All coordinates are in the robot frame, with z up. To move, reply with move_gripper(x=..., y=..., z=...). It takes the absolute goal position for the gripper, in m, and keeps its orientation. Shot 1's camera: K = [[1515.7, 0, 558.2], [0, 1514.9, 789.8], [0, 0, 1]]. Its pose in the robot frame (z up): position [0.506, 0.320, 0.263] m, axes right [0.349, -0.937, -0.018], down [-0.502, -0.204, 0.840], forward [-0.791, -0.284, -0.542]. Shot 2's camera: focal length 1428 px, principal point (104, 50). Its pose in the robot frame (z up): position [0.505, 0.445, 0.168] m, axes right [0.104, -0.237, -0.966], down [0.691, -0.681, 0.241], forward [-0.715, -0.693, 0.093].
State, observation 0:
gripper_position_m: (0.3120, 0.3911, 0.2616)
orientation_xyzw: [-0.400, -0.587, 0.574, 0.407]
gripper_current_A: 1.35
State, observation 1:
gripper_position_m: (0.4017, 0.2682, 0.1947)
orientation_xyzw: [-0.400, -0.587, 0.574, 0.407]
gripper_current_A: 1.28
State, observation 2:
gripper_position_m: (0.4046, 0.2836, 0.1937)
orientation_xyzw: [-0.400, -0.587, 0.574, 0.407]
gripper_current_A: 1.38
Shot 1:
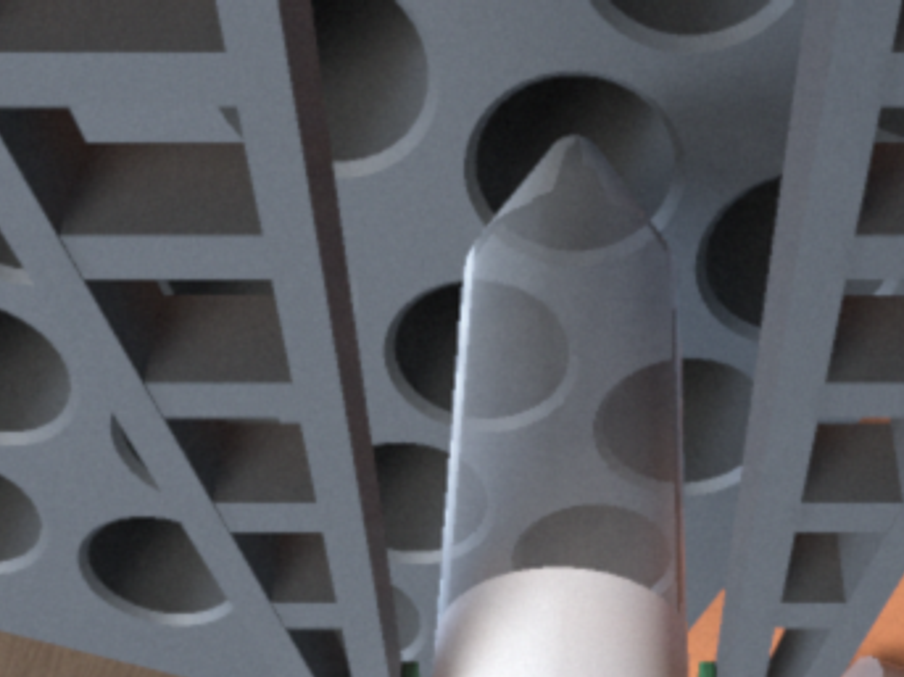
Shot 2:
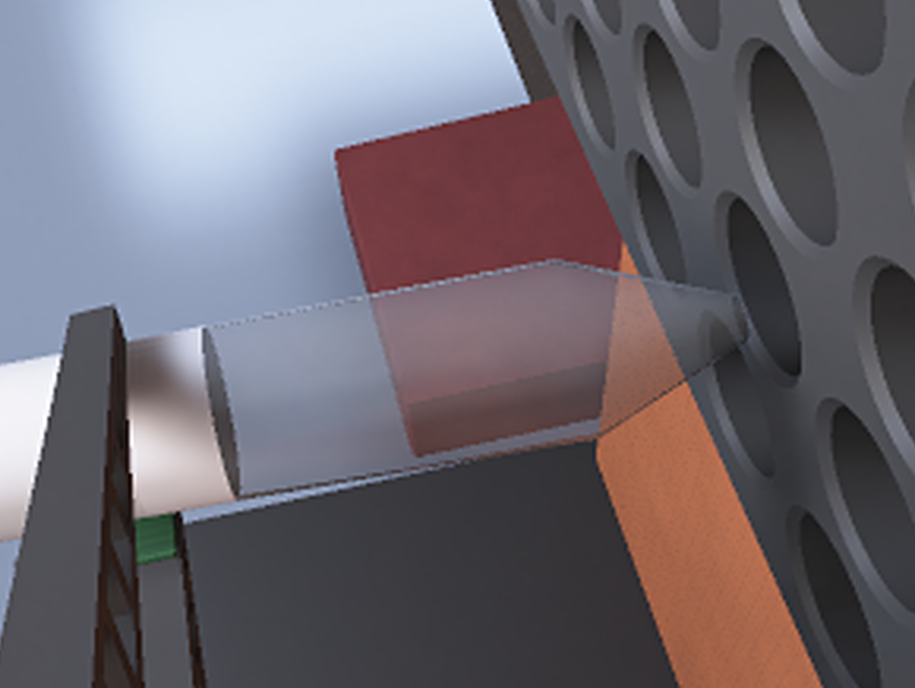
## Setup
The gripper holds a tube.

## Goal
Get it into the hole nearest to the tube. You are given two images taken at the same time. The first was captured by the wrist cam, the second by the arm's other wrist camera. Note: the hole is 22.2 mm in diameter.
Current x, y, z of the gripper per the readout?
(0.4046, 0.2836, 0.1937)
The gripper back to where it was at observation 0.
move_gripper(x=0.3120, y=0.3911, z=0.2616)
